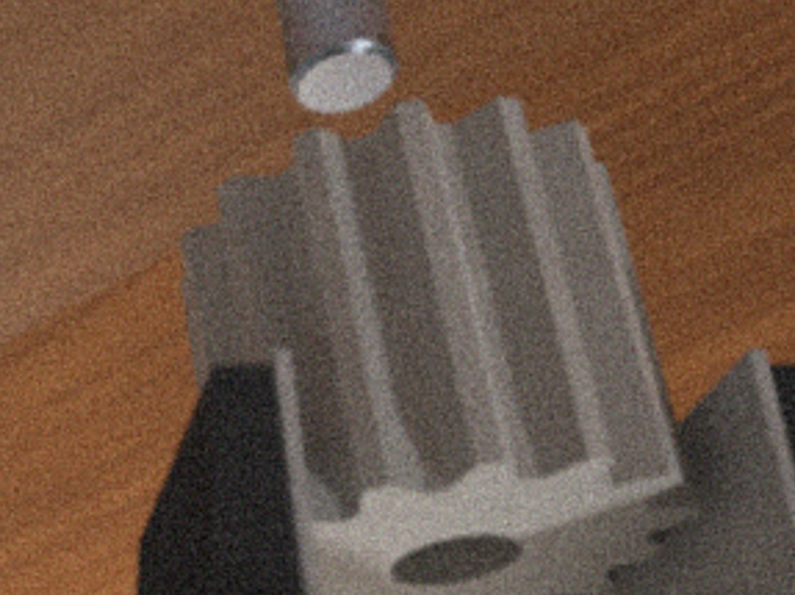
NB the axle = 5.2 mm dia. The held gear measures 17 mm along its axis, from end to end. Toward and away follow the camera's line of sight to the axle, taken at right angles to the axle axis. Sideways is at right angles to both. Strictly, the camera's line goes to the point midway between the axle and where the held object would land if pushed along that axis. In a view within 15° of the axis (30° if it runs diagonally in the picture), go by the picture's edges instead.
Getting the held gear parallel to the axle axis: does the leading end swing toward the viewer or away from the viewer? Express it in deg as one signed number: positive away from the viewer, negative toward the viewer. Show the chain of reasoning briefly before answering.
If it were straight, the held gear would be seen about 57° from end-on
It's seen about 58° from end-on
Its tail end leans 58 - 57 = 1° away from the viewer, so its leading end points toward the viewer
Answer: 1
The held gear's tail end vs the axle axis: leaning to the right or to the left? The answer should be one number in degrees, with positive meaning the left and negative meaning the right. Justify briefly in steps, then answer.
Leading end at [384, 230]
10 mm back along its center line: [424, 416]
If it were straight, that would be at [417, 416]
The difference has a component of 7.0 px to the right
At about 23.77 px/mm, that's 7.0 / 23.77 = 0.3 mm
Its tail end leans asin(0.3 / 10) = 2° that way, so its leading end points to the left
Answer: -2
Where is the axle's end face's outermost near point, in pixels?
[338, 50]
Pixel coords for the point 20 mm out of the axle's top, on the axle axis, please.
[407, 441]
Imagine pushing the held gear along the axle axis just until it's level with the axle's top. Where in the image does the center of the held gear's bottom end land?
[357, 80]
